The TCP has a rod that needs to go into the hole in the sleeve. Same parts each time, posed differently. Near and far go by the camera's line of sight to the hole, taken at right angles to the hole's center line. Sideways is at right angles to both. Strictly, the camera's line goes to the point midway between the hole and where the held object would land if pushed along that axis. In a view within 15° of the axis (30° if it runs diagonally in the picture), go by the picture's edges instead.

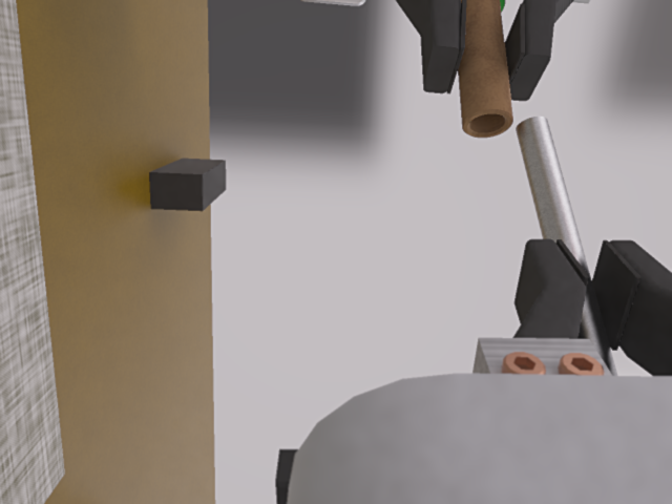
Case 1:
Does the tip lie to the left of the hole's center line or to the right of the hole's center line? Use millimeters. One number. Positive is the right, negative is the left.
10.6
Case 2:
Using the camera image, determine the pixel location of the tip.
[531, 125]
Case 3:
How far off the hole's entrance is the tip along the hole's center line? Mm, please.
0.6 mm

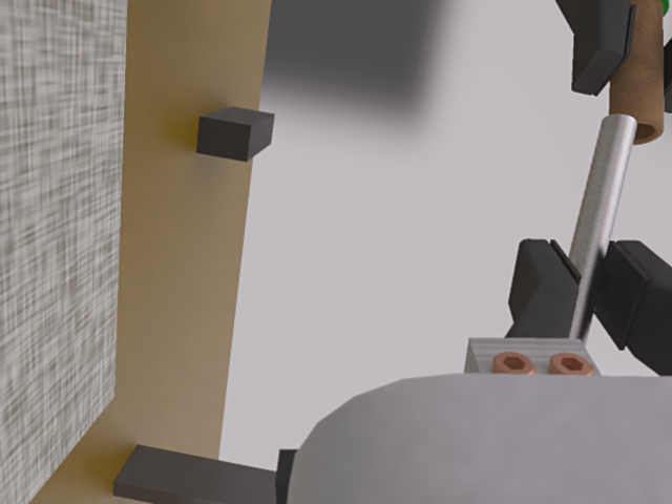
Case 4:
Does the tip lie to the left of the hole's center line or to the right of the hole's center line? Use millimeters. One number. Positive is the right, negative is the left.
-3.7
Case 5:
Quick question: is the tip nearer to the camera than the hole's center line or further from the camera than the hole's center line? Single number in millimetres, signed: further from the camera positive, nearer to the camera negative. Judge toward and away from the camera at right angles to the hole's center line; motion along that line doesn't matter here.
-11.2
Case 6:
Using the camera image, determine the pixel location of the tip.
[619, 123]
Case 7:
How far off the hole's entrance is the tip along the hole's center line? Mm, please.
3.2 mm

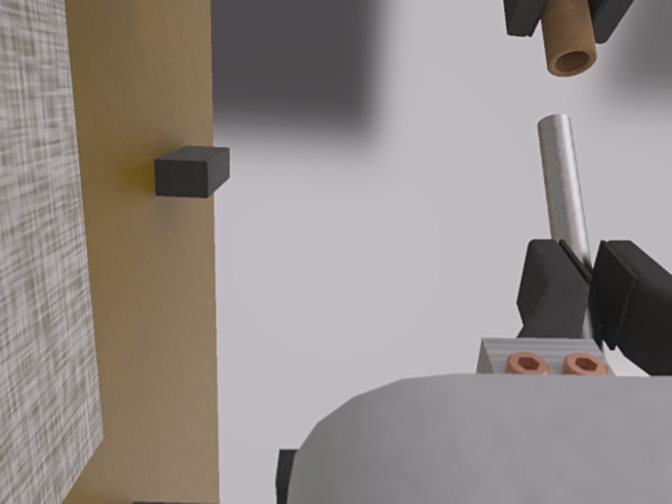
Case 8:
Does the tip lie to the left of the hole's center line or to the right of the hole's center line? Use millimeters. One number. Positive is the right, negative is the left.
-6.4
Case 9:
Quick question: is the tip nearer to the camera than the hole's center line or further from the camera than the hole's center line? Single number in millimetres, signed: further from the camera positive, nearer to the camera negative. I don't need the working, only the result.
-8.9
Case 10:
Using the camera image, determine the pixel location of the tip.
[553, 122]
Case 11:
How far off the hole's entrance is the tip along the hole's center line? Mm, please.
22.6 mm

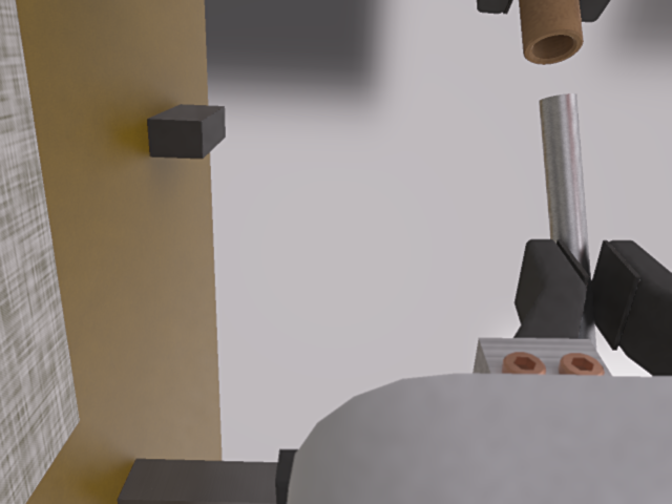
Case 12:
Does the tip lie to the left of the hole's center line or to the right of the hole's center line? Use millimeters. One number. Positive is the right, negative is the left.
-0.1
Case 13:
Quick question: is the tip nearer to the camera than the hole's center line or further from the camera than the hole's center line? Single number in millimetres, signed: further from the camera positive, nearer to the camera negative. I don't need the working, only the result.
1.4
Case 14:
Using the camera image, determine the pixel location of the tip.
[557, 97]
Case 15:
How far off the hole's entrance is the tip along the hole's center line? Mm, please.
11.6 mm

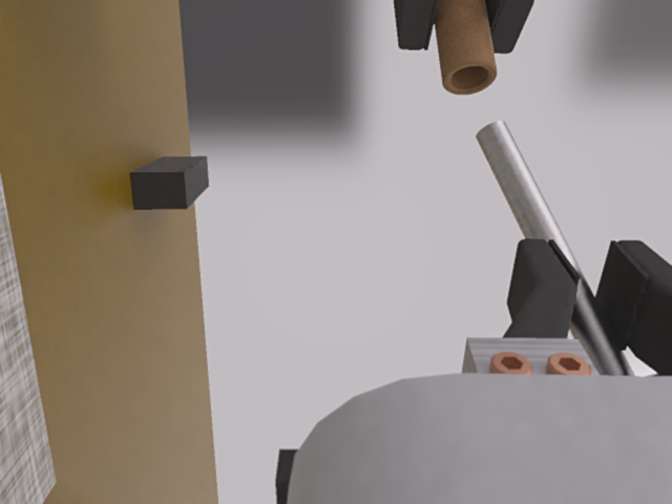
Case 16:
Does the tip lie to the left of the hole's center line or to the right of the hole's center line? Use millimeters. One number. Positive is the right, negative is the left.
3.0
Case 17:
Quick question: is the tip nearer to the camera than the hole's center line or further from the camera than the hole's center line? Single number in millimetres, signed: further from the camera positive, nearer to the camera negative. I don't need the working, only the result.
13.0
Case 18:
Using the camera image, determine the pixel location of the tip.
[490, 130]
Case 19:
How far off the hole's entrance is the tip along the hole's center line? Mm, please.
7.1 mm

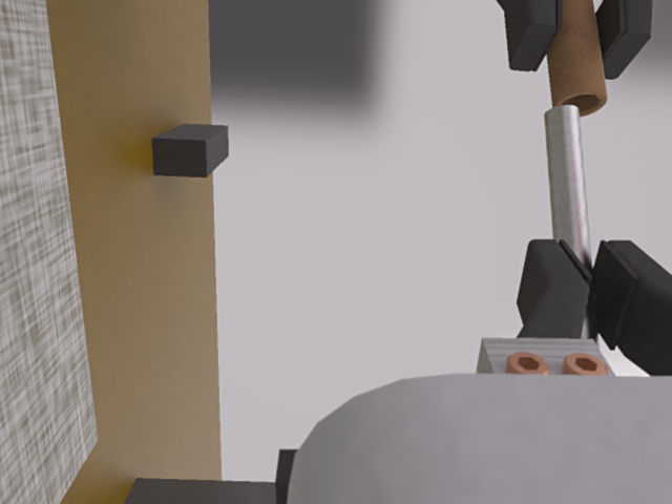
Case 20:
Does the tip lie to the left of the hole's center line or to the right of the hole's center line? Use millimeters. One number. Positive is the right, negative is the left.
-4.3
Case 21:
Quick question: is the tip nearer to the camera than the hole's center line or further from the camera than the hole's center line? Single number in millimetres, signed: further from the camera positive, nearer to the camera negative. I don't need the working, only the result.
-5.8
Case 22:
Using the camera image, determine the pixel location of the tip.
[561, 113]
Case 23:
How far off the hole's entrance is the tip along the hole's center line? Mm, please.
4.3 mm

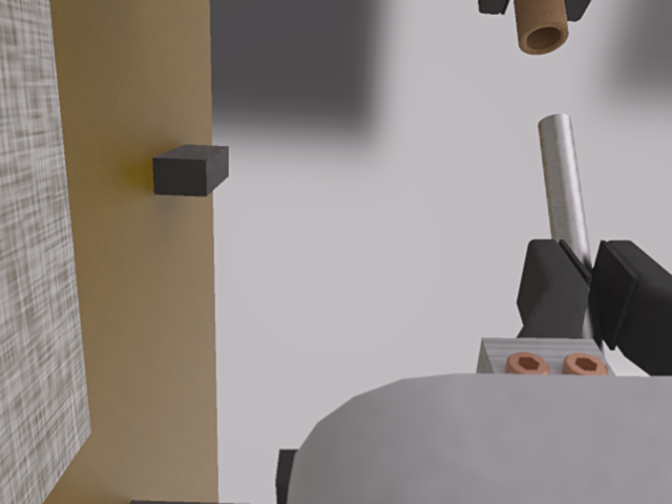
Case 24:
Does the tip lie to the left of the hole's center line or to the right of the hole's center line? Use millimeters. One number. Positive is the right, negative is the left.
-0.1
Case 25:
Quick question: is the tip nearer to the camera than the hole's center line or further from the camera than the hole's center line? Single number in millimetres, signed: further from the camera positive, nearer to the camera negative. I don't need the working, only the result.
-0.5
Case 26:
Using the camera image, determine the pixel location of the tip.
[554, 122]
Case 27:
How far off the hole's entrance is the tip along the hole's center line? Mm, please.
26.0 mm

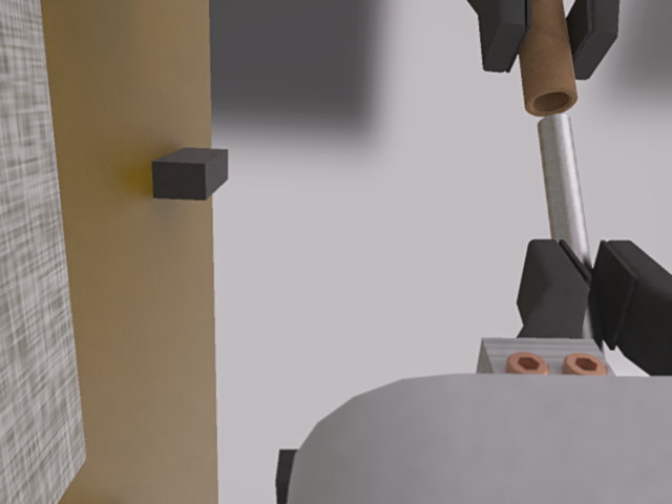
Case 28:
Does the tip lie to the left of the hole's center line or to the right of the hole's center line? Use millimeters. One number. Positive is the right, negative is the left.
0.0
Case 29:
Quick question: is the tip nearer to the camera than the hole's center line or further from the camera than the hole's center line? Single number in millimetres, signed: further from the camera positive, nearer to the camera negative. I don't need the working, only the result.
0.0
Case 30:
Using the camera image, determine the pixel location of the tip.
[553, 122]
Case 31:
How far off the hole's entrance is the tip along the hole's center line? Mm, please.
5.6 mm
